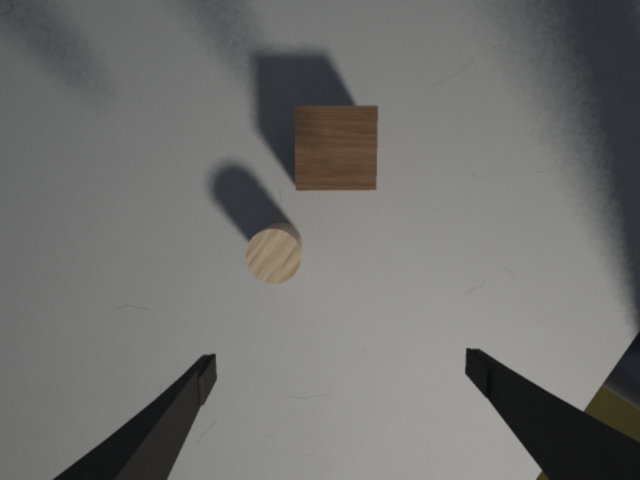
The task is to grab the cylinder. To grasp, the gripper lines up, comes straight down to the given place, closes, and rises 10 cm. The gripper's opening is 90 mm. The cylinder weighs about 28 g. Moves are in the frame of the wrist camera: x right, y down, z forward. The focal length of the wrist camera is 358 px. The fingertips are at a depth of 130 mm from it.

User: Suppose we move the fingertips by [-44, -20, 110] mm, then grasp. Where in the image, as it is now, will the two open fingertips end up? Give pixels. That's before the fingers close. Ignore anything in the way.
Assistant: [198, 278] and [333, 276]

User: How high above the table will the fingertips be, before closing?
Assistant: 33 mm

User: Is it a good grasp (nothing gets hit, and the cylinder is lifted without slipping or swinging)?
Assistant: No
